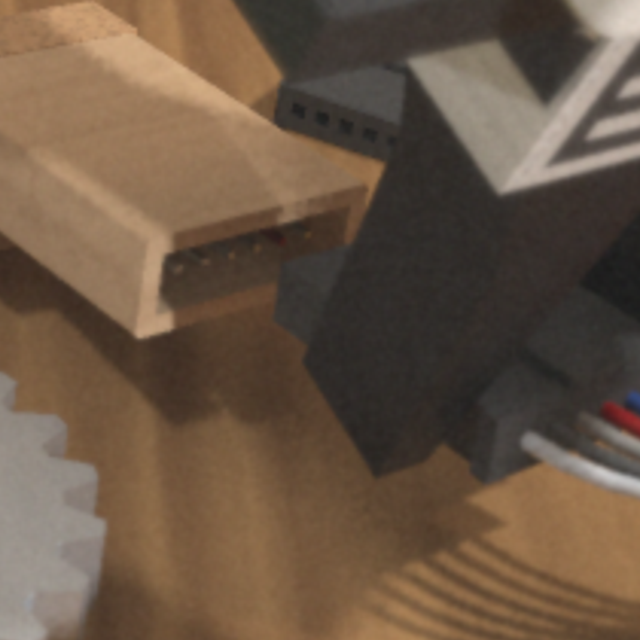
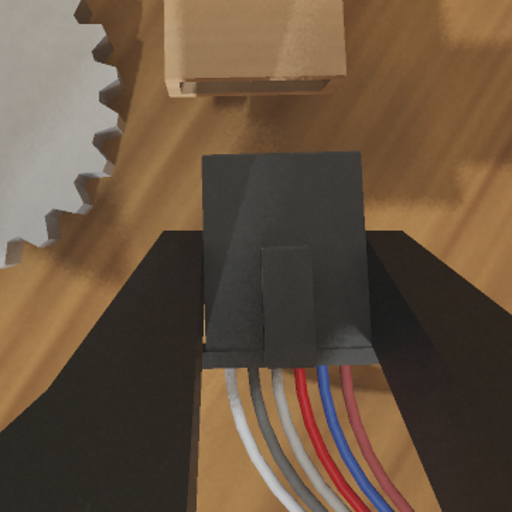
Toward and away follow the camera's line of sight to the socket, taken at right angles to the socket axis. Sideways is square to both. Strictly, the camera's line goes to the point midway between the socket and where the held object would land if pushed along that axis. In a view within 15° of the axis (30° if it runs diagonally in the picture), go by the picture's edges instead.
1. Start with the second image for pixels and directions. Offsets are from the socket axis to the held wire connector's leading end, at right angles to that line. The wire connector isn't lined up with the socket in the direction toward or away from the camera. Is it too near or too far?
Too near
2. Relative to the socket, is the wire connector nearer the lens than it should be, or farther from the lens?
Nearer
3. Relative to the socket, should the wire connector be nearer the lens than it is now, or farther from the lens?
Farther
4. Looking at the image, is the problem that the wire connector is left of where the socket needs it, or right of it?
It's right of it.
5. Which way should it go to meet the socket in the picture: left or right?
Left
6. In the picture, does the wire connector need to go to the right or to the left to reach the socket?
It needs to go to the left.
